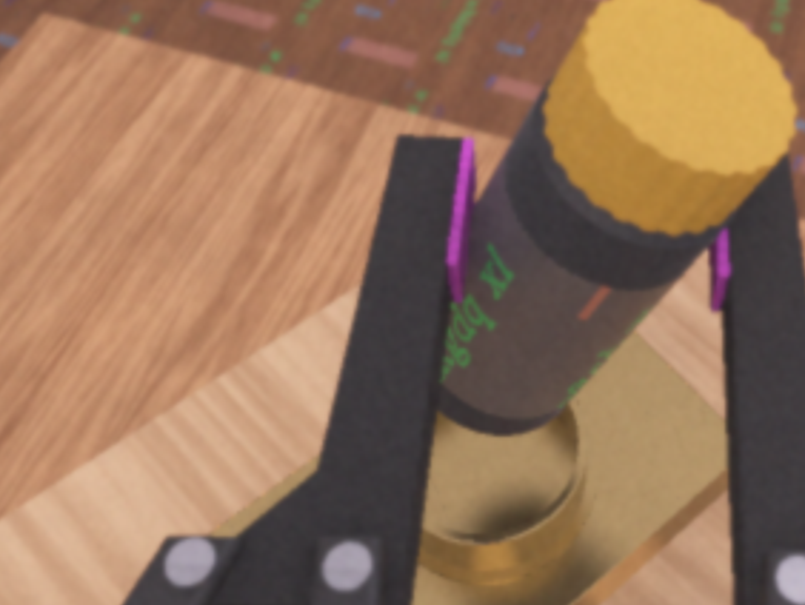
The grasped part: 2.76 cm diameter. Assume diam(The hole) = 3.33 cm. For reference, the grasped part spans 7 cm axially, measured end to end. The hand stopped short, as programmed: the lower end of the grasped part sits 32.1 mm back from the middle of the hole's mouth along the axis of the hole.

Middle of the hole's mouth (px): [486, 441]
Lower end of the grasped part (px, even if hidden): [489, 357]
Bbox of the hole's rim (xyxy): [392, 358, 578, 533]
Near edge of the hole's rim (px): [496, 532]
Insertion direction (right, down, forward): [-0.06, 0.60, 0.80]
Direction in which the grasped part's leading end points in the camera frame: [-0.41, 0.56, 0.72]
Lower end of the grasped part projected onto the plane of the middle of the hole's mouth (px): [498, 441]
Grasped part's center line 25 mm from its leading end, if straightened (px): [481, 273]
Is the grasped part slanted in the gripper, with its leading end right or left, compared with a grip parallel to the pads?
Left
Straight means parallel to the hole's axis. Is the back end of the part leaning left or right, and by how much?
Right, 21.0°
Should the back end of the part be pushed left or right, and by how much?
Left, 21.0°
